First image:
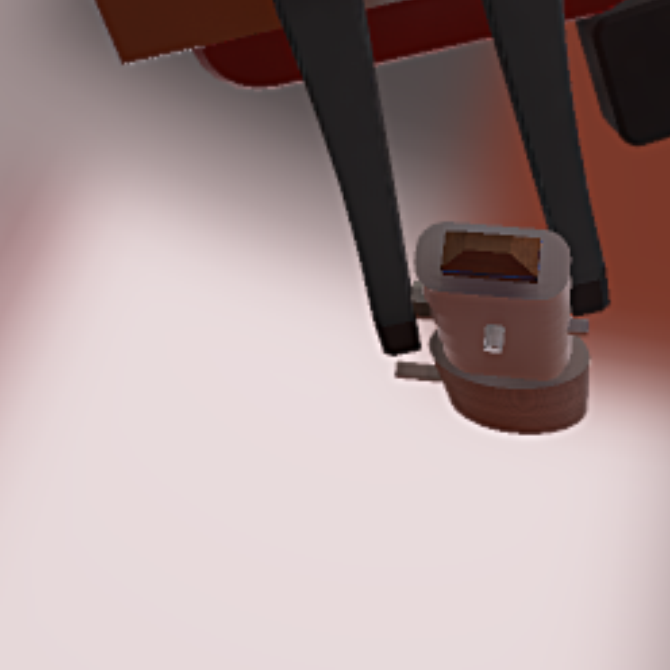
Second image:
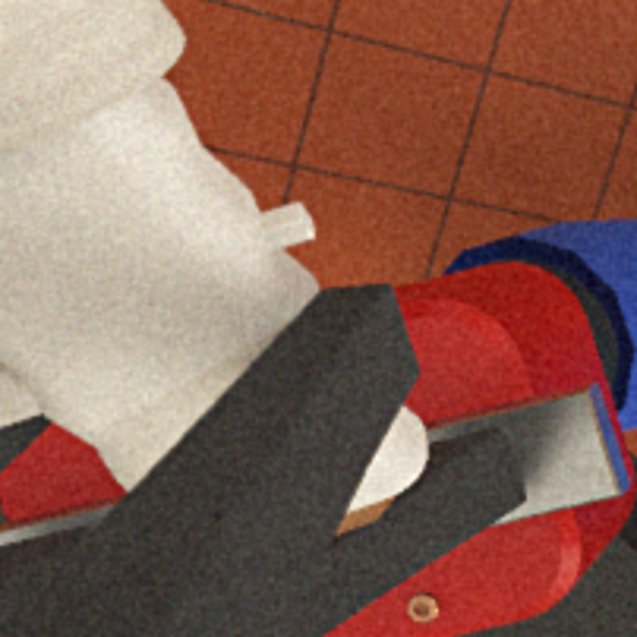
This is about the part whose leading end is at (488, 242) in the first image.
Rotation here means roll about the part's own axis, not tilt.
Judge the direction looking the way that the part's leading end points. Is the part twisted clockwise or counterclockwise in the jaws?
Counterclockwise
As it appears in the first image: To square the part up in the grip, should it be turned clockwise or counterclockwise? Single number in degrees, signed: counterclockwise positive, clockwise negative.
+18
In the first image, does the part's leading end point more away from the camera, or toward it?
Toward
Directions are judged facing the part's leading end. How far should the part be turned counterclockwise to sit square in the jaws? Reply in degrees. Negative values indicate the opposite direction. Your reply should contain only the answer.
+18
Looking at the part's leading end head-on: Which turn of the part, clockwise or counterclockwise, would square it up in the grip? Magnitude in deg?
Counterclockwise, 18°
